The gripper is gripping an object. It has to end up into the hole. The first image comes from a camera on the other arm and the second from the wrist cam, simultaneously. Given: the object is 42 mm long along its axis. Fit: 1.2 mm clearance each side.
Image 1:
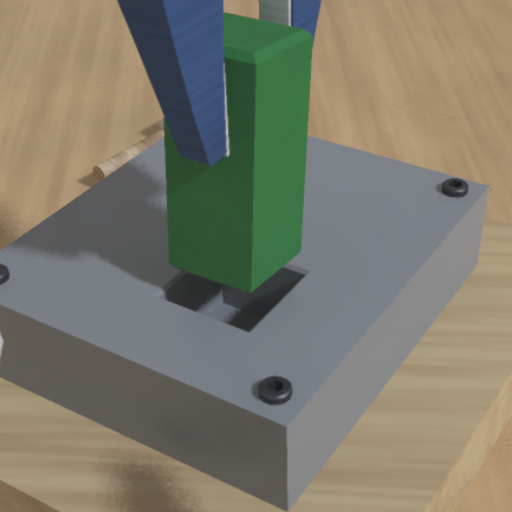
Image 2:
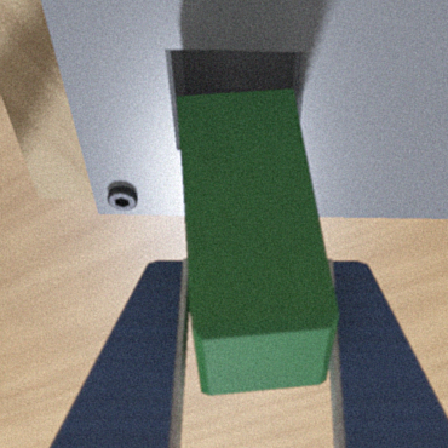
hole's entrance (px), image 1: (232, 282)
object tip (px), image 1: (235, 263)
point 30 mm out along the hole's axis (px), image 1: (224, 137)
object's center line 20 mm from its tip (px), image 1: (237, 161)
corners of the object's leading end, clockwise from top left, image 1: (178, 268), (224, 236), (291, 258), (248, 293)
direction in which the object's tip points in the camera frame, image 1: [-0.04, 0.81, 0.58]
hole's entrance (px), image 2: (236, 104)
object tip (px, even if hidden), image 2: (236, 130)
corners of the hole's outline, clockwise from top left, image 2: (169, 52), (302, 55), (294, 149), (179, 148)
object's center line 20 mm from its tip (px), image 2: (248, 229)
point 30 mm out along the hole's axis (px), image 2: (232, 255)
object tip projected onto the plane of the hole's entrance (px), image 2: (236, 109)
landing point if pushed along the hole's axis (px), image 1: (237, 284)
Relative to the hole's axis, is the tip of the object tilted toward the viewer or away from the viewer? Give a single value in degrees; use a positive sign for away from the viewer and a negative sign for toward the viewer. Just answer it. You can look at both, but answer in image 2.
1
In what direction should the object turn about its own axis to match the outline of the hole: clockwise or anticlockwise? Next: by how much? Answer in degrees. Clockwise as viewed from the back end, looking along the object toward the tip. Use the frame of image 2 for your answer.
clockwise, 1°
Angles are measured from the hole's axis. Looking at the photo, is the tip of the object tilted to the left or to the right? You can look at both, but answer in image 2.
To the left.
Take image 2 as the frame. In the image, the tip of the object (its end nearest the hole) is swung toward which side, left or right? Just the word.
left
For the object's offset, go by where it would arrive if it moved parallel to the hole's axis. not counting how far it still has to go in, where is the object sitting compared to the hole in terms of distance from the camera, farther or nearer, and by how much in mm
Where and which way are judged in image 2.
farther, 1.0 mm
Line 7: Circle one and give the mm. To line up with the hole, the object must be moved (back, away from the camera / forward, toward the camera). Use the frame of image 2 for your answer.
Forward, toward the camera, 1.0 mm
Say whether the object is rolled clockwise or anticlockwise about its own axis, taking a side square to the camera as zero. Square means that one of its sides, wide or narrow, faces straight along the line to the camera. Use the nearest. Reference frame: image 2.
clockwise
